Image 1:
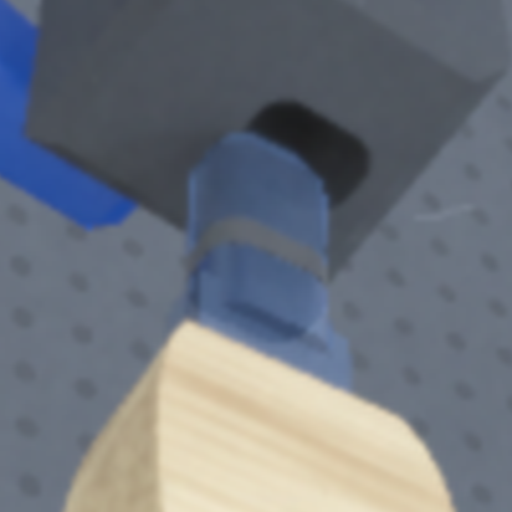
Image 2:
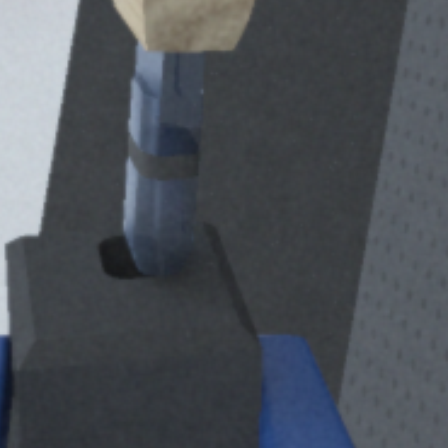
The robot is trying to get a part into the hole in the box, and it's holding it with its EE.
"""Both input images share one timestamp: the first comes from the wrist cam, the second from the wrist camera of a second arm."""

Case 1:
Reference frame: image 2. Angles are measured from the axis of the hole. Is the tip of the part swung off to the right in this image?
No.

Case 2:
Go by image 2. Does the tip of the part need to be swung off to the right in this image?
Yes.

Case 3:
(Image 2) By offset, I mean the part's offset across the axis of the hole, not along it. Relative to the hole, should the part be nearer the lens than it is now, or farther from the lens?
Farther

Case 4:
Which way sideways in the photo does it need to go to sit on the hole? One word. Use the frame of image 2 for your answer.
left

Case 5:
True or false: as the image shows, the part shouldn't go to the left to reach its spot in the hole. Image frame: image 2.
False

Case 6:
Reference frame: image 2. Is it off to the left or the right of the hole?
right

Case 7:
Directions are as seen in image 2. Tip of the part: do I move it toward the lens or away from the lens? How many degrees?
Away from the lens, 4°

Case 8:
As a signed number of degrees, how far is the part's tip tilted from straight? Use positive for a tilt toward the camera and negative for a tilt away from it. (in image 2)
+4°

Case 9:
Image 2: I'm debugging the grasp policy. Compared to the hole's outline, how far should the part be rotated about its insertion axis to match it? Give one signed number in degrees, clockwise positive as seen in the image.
4°
